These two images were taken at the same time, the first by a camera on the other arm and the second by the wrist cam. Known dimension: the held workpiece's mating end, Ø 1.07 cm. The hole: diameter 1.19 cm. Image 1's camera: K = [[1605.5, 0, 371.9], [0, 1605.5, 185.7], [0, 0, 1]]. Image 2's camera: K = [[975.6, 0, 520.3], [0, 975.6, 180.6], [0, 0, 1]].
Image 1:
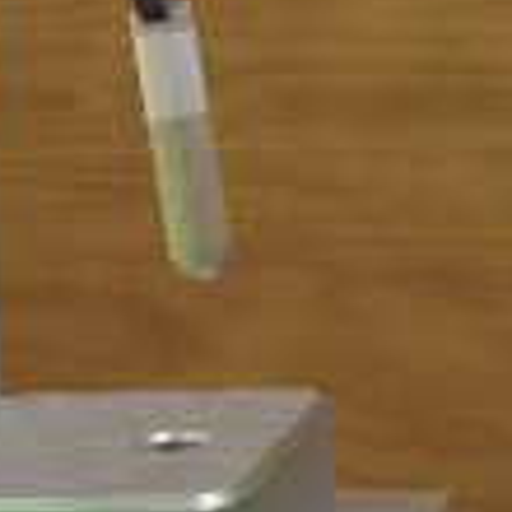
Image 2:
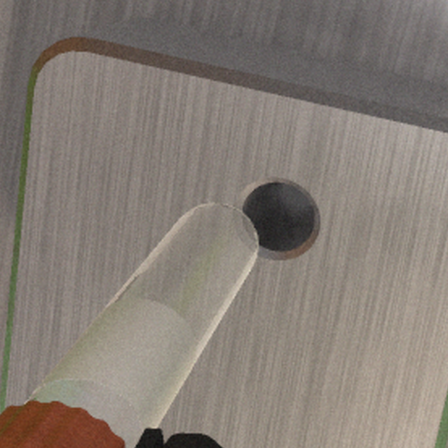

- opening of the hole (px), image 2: [276, 219]
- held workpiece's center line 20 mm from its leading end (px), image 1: [186, 166]
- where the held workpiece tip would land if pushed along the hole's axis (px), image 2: [282, 167]
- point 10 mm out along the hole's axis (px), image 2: [260, 240]
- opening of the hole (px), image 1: [169, 441]
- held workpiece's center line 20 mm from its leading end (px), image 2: [174, 302]
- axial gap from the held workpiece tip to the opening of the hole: 30.0 mm
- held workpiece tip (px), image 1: [205, 276]
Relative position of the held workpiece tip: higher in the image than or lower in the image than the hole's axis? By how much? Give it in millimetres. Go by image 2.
8.8 mm higher
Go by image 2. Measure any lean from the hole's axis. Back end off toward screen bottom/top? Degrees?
Toward screen bottom, 5°
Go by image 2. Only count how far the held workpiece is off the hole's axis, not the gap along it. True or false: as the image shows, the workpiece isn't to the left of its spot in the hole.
True
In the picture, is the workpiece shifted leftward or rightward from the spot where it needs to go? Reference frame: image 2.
It's shifted rightward.
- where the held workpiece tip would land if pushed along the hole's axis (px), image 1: [217, 440]
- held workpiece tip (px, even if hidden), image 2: [226, 228]
